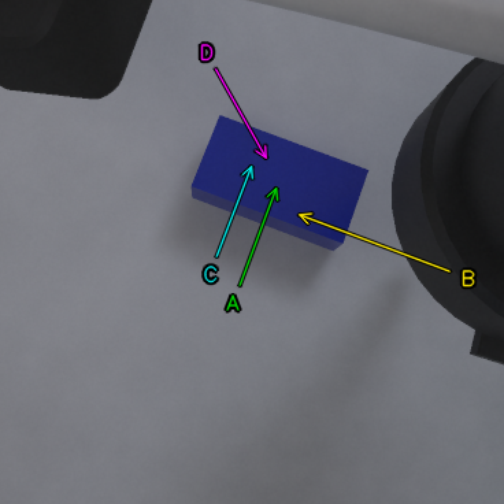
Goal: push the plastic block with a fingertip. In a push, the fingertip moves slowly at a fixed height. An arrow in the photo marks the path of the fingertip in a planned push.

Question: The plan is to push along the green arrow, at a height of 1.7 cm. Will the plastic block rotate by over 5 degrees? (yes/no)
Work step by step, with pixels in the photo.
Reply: The push goes from (239, 285) to (276, 188).
In the photo, it goes mostly up.
The center of mass is at (277, 184).
The push's line passes through the center of mass.
Pushing up, through the center of mass, slides it with almost no turn.
Answer: no
